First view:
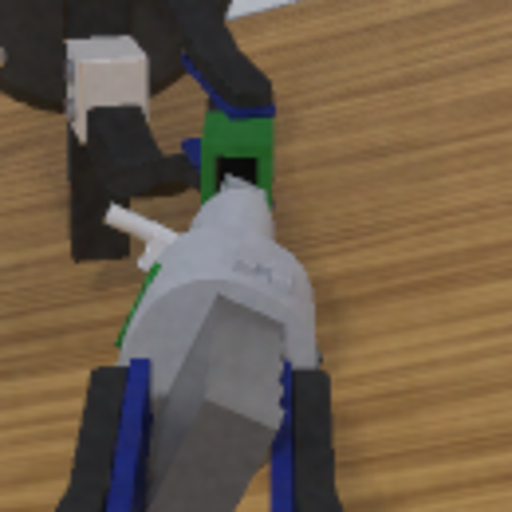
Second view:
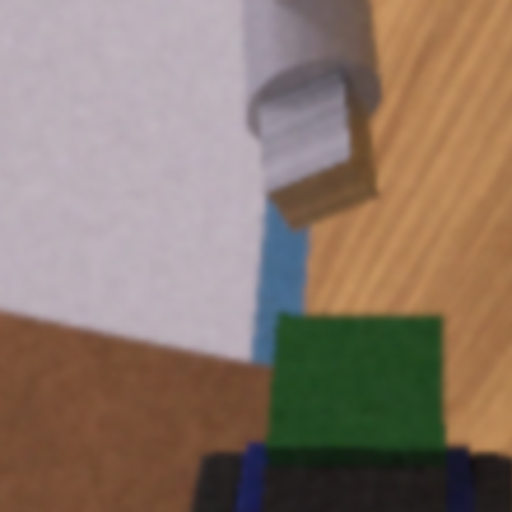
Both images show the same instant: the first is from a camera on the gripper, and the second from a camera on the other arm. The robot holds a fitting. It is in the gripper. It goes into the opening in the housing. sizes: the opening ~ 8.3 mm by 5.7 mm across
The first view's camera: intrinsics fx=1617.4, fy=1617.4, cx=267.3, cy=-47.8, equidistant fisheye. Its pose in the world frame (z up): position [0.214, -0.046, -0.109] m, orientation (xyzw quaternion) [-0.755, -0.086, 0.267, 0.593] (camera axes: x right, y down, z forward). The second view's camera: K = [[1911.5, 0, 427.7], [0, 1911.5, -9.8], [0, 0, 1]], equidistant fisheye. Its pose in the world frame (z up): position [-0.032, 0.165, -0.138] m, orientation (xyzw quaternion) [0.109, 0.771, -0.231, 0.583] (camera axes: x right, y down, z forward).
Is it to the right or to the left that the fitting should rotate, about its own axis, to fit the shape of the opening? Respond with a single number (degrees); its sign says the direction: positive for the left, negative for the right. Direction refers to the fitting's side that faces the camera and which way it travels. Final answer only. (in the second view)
-25
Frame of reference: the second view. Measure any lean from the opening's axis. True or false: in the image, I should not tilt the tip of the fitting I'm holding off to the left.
False
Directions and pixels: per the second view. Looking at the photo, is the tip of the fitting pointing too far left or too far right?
It's pointing too far right.
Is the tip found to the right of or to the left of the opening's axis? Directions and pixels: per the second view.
left
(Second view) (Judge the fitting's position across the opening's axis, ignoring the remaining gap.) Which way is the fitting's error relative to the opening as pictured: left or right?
Left
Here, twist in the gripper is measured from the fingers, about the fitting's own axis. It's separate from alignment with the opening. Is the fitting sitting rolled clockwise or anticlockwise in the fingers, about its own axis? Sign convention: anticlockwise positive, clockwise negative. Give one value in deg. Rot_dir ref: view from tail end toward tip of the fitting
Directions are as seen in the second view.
-25
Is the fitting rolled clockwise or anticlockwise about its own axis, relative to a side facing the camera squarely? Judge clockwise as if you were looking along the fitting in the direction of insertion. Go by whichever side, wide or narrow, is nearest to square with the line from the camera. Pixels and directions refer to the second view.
clockwise
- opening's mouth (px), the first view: (236, 186)
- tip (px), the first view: (232, 210)
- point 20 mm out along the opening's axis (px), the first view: (232, 245)
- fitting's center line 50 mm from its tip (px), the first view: (215, 359)
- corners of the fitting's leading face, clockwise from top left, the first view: (227, 172), (266, 190), (238, 247), (199, 229)
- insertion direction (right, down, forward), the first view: [0.01, -0.21, 0.98]
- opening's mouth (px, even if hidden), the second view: (362, 358)
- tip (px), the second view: (321, 196)
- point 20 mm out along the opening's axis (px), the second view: (368, 181)
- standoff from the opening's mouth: 18.1 mm
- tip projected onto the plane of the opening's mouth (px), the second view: (310, 358)
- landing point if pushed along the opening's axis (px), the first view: (236, 159)
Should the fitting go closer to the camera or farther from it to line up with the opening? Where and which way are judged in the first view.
Farther
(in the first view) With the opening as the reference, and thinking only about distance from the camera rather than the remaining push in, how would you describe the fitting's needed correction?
Further from the camera
